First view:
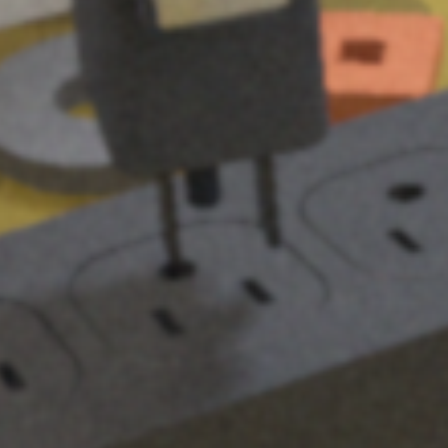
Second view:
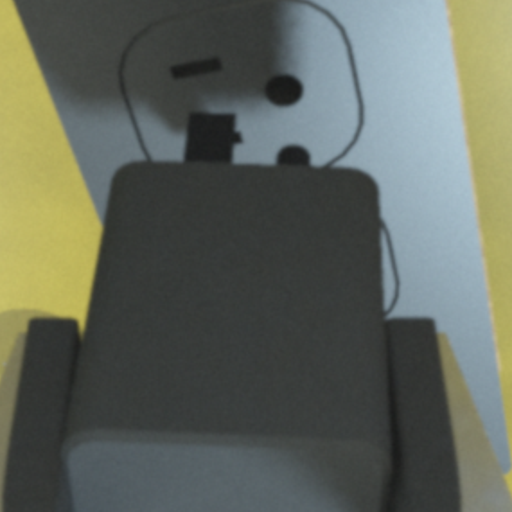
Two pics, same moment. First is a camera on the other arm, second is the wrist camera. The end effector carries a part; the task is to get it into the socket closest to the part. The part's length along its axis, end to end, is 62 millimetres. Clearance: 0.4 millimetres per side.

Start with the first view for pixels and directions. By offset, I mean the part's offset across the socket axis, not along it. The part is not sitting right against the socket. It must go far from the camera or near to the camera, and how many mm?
Near to the camera, by 1.5 mm.
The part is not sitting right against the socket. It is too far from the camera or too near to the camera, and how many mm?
Too far from the camera, by 1.5 mm.
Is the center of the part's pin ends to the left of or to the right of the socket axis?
Right
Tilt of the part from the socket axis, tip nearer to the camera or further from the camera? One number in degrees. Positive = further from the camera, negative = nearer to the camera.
3
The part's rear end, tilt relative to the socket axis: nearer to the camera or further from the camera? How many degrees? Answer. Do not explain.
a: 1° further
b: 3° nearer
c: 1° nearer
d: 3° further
b
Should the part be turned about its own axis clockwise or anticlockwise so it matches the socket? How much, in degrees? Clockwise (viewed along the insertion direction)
13° anticlockwise
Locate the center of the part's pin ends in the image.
(213, 225)
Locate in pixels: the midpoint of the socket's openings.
(195, 289)
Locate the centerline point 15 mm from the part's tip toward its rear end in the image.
(203, 124)
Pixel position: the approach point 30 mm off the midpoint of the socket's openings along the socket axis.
(165, 82)
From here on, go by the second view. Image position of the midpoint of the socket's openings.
(242, 98)
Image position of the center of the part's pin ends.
(250, 154)
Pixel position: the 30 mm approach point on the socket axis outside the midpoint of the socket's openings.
(244, 237)
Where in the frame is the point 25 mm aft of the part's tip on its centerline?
(242, 280)
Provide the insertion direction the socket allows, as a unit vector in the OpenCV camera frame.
[0.00, -0.68, 0.74]
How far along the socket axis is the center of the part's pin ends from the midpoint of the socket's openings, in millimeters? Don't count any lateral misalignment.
8.1 mm
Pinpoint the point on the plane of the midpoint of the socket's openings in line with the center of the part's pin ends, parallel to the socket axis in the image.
(250, 120)
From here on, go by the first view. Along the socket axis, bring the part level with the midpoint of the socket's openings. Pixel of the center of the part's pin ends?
(221, 279)
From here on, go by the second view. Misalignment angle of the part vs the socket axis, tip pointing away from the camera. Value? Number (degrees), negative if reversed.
-1
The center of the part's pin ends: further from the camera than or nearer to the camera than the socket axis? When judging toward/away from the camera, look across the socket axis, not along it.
Further
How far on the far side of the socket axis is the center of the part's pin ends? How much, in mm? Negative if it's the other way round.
3.6
